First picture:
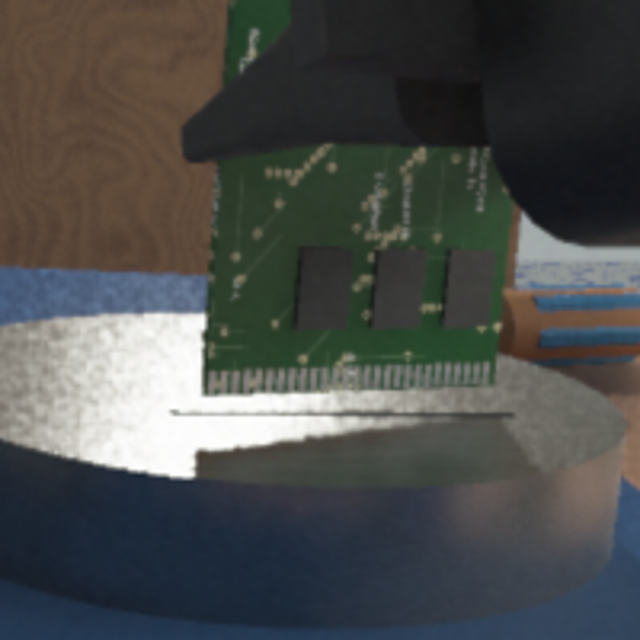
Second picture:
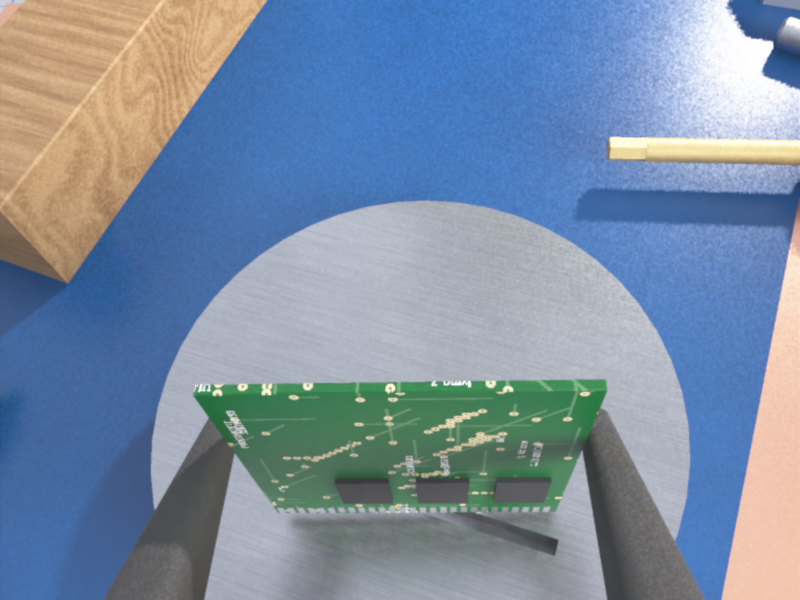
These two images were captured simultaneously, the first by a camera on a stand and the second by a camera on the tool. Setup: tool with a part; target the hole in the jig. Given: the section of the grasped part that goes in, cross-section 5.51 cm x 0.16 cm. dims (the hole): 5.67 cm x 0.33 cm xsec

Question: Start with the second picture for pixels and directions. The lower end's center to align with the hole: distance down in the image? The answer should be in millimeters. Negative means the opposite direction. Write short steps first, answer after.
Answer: Lower end at (415, 508), hole at (420, 503)
Gap along the axis ≈ 4.3 mm
Pushed straight in, it lands at (417, 514)
Its miss has a component of 10.3 px down in the image
Scale that way ≈ 4.93 px/mm
Offset = 10.3 / 4.93 = 2.1 mm
Answer: -2.1

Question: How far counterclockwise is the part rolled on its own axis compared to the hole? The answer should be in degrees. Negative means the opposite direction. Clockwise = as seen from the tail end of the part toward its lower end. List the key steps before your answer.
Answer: Across its lower end, its midline runs from (282, 509) to (551, 508)
Matched to the hole, that would run from (292, 468) to (547, 552)
So it's rolled about 19° counterclockwise
Answer: 19

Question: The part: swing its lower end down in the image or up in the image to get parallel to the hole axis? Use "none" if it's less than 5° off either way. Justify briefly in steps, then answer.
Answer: Lower end at (415, 508)
50 mm back along its center line: (401, 412)
If it were straight, that would be at (389, 421)
The difference has a component of 9.3 px up in the image
At about 6.67 px/mm, that's 9.3 / 6.67 = 1.4 mm
Its tail end leans asin(1.4 / 50) = 2° that way, so its lower end points down in the image
Answer: none

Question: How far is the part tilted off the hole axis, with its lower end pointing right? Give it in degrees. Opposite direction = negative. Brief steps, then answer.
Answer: Lower end at (415, 508)
50 mm back along its center line: (401, 412)
If it were straight, that would be at (389, 421)
The difference has a component of 11.4 px right
At about 7.0 px/mm, that's 11.4 / 7.0 = 1.6 mm
Its tail end leans asin(1.6 / 50) = 2° that way, so its lower end points left
Answer: -2
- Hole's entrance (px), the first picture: (347, 414)
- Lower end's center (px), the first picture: (354, 390)
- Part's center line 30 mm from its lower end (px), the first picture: (372, 196)
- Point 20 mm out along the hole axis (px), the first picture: (358, 288)
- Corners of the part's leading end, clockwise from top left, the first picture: (203, 396), (483, 384), (490, 386), (209, 398)
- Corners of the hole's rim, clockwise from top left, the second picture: (297, 455), (558, 539), (554, 556), (291, 470)
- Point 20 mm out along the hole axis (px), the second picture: (412, 475)
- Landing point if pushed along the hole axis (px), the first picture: (352, 417)

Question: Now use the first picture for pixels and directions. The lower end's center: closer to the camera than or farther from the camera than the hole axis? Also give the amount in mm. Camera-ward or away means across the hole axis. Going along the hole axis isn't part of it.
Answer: Closer, 2.1 mm

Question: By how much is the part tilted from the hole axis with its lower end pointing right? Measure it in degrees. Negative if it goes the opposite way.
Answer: -1
